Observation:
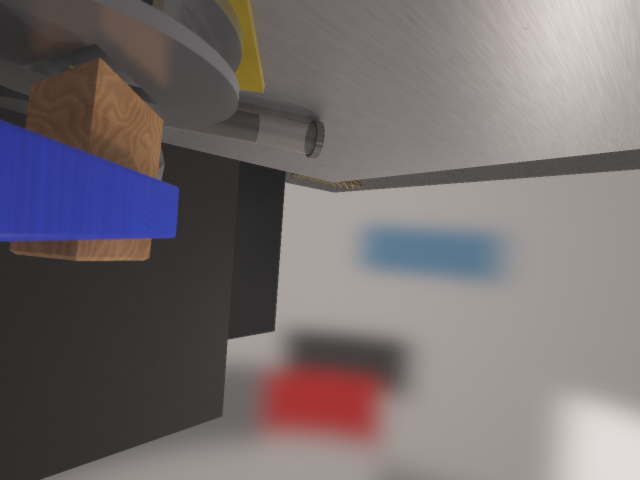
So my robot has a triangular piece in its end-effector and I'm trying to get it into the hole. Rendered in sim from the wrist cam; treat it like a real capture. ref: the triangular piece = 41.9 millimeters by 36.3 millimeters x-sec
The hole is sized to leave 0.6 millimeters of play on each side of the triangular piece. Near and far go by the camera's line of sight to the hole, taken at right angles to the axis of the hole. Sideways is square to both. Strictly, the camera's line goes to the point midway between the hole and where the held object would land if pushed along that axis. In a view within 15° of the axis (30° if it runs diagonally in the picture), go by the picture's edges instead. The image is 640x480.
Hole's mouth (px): (95, 76)

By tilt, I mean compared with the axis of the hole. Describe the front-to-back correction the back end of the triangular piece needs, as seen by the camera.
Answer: Leaning away from the camera

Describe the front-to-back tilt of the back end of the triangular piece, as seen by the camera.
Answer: Leaning toward the camera
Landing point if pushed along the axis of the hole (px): (103, 75)
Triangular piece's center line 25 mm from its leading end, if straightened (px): (98, 159)
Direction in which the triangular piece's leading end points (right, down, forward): [0.07, -1.00, 0.07]

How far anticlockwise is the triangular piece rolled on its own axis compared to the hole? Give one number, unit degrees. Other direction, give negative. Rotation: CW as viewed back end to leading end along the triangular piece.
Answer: 2.7

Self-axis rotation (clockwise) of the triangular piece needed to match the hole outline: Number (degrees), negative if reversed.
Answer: 2.7

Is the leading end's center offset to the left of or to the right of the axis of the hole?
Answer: Right

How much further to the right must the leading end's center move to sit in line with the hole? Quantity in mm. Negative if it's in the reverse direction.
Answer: -2.3

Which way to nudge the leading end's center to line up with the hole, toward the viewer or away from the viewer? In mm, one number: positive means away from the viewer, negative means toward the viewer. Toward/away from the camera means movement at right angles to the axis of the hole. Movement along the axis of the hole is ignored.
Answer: 2.4

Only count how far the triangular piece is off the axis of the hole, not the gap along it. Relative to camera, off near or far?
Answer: Near

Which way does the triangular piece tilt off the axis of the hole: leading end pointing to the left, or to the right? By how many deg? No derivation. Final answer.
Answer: 2.4 deg right

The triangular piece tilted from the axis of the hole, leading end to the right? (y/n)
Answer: Yes
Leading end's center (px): (102, 88)
